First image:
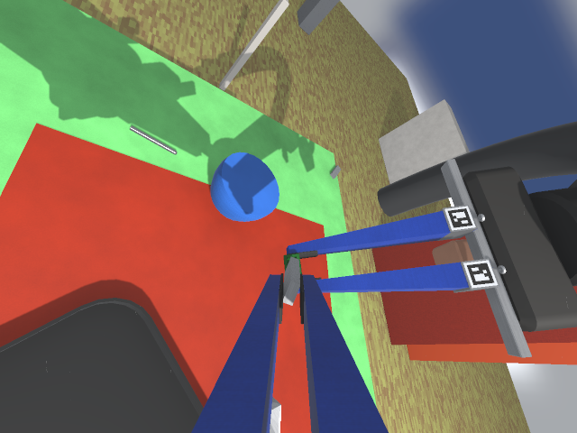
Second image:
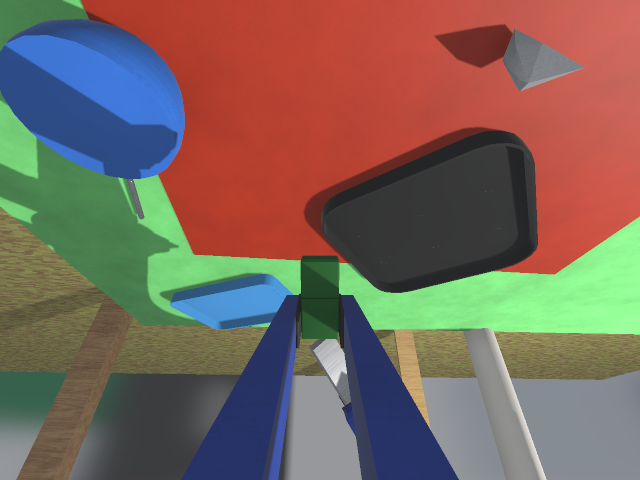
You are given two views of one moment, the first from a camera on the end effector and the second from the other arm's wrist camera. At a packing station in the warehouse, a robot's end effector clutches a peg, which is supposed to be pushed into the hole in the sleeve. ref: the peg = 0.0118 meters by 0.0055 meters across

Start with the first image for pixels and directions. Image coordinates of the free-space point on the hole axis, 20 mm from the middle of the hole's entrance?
(290, 260)
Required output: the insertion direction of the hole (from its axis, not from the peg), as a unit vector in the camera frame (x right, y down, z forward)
[0.08, 0.36, 0.93]
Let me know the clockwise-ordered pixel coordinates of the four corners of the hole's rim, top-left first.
(286, 257), (296, 256), (298, 276), (288, 277)
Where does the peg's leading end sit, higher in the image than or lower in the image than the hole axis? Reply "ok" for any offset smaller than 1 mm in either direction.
ok
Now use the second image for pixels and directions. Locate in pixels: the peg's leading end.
(320, 340)
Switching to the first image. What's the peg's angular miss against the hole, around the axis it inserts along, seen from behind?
28 degrees clockwise
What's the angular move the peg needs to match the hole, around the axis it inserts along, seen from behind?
28 degrees counterclockwise
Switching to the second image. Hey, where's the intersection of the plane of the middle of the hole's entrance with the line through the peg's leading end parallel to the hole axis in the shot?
(320, 333)
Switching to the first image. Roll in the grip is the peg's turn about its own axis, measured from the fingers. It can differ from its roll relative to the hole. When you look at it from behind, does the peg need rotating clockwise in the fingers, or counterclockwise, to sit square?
counterclockwise
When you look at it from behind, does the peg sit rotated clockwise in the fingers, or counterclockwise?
clockwise
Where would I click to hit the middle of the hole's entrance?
(292, 266)
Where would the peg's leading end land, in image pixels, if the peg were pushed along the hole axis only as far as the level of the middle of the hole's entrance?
(292, 267)
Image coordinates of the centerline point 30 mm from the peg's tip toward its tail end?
(291, 285)
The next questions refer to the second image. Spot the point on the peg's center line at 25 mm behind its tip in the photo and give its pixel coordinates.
(346, 382)
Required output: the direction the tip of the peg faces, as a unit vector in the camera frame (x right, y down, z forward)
[-0.50, -0.85, -0.14]
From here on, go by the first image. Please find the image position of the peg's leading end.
(291, 266)
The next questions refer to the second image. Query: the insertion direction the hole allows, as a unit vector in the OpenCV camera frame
[0.00, -0.99, -0.16]
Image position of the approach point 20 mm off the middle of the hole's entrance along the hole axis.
(320, 372)
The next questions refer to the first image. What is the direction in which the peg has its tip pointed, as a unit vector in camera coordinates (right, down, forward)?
[0.02, -0.16, 0.99]
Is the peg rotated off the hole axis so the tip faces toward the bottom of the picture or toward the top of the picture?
Up
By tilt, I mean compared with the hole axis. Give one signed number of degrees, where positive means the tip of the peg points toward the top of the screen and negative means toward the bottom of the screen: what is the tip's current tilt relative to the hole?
30
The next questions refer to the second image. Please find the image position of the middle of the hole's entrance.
(320, 333)
